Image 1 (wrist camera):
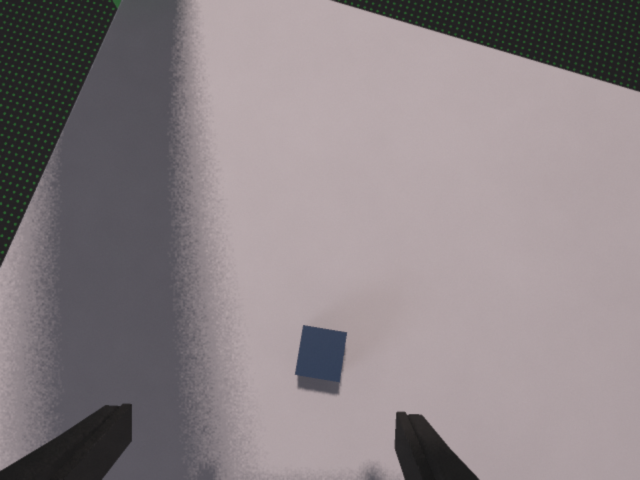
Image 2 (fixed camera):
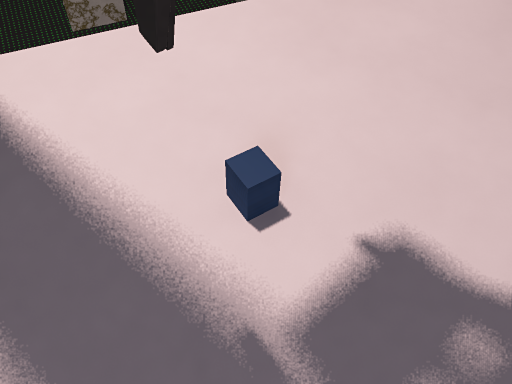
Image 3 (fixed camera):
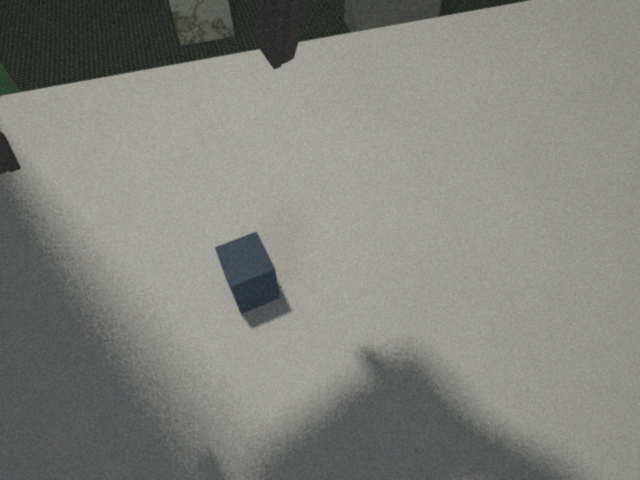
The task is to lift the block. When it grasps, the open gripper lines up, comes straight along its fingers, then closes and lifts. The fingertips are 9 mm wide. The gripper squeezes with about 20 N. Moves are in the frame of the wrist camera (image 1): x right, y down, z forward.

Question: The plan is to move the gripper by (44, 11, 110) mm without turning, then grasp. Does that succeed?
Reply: No.
